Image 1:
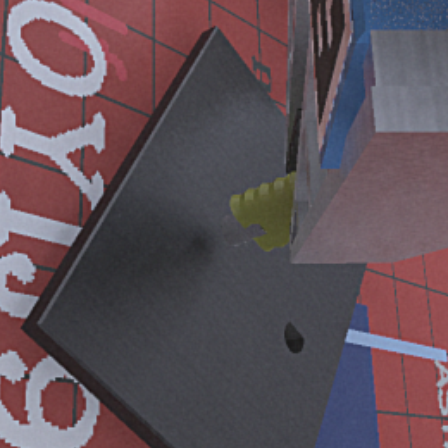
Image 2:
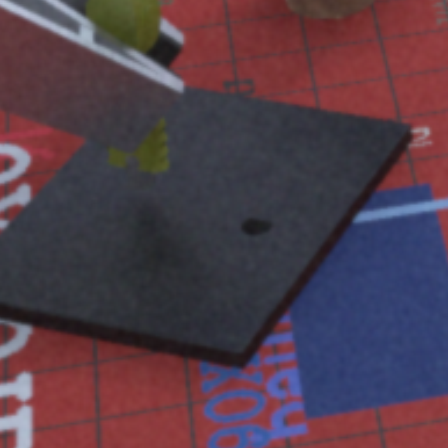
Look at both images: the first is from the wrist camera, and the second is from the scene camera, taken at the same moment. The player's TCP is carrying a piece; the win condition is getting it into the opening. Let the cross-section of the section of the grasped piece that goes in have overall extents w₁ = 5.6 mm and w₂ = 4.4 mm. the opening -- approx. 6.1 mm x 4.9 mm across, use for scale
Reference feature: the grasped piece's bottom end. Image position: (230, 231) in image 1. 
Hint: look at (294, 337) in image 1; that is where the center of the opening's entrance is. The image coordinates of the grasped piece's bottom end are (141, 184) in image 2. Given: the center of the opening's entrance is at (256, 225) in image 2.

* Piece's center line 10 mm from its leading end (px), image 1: (276, 214)
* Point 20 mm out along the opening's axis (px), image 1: (385, 321)
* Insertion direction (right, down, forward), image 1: [-0.74, 0.25, 0.62]
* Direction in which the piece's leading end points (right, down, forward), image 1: [-0.78, 0.31, 0.54]
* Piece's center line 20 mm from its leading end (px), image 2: (131, 94)
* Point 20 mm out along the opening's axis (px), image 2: (243, 140)
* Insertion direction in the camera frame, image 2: [0.03, 0.84, 0.55]
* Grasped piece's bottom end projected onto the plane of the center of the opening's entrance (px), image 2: (143, 196)
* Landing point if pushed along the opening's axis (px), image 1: (218, 234)
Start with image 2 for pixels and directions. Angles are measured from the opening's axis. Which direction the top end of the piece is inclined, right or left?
It is inclined to the right.
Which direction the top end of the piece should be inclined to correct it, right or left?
It should be inclined to the left.
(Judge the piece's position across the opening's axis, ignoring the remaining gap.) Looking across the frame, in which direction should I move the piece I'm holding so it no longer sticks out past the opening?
To the right.
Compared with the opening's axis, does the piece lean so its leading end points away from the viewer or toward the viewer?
Toward
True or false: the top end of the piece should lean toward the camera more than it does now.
True
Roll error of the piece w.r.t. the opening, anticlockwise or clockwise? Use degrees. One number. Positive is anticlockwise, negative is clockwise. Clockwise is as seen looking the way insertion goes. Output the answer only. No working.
1
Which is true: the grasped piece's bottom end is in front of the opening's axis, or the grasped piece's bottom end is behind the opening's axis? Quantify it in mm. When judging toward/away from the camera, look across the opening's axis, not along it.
16.6 mm behind
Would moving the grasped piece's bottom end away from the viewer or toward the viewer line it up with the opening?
Toward
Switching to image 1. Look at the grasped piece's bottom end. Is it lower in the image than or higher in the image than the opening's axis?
Higher
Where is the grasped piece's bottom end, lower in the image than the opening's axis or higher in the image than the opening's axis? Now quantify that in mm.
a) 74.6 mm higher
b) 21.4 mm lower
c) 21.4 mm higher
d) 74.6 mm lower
c
